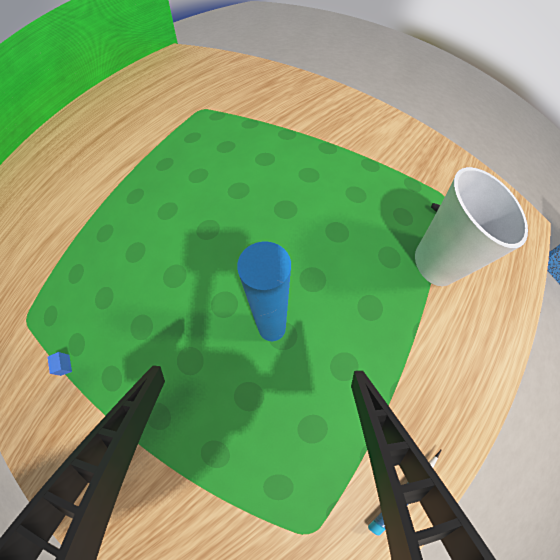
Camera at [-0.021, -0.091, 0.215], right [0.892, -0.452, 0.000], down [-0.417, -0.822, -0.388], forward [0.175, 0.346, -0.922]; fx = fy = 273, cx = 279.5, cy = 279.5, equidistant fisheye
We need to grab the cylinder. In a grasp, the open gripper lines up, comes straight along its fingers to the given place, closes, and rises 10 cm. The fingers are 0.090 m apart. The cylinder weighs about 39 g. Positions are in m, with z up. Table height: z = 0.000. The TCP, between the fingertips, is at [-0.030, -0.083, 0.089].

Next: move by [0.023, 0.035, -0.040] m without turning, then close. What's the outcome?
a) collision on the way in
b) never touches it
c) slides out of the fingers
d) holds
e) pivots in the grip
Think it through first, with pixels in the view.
Open fingertips: [200, 315] and [339, 316]
Their height above the table: 0.049 m
Way in: clear.
The fingers overlap it by 0.015 m from their tips.
Width at the pads: 0.021 m
Once gripped, the pads press on it about 5° from head-on.
Weight: about 39 g
Center of mass: [269, 306]
The pads can hold that.
Answer: d
